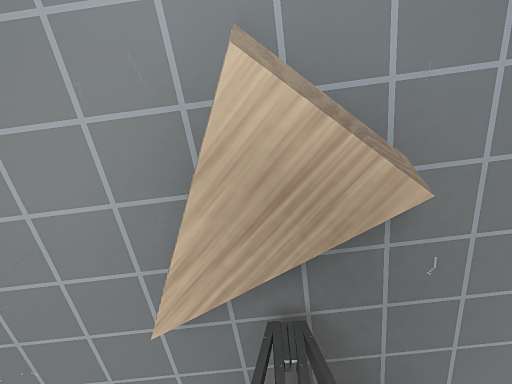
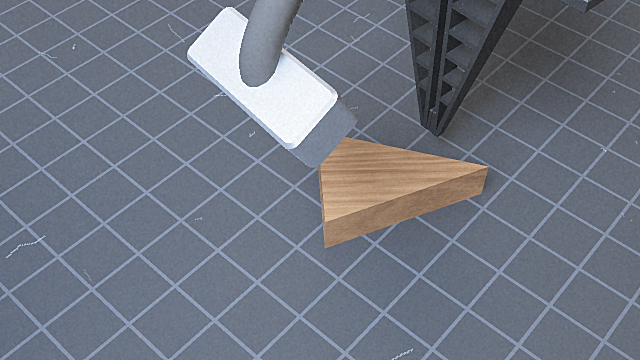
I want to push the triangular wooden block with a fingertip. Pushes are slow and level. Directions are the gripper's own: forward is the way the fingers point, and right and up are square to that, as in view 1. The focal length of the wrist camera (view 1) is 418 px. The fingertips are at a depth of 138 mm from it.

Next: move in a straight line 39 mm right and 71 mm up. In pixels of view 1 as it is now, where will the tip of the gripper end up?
(453, 123)

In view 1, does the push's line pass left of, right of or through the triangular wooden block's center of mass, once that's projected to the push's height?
Right of it

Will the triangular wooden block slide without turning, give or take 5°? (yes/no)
no
